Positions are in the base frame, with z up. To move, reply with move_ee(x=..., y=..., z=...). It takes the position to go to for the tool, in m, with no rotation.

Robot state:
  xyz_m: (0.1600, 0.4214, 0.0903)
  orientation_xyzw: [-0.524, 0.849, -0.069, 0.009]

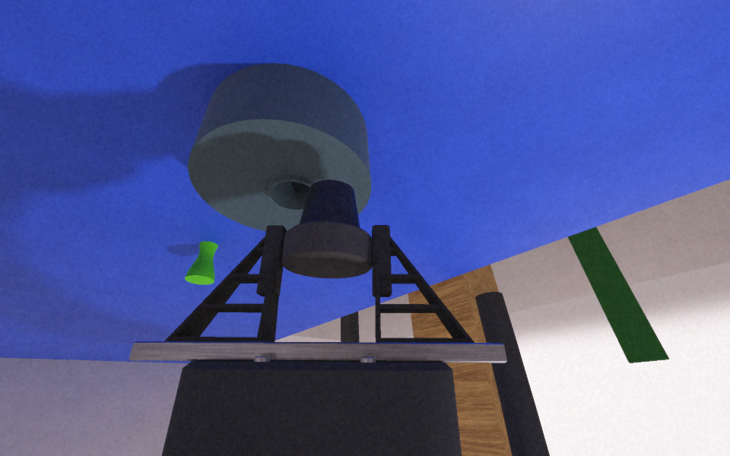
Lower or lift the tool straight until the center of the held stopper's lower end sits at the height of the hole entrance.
move_ee(x=0.1600, y=0.4214, z=0.0691)
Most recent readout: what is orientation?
[-0.524, 0.849, -0.069, 0.009]
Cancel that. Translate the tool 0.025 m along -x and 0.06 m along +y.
move_ee(x=0.1350, y=0.4814, z=0.0903)
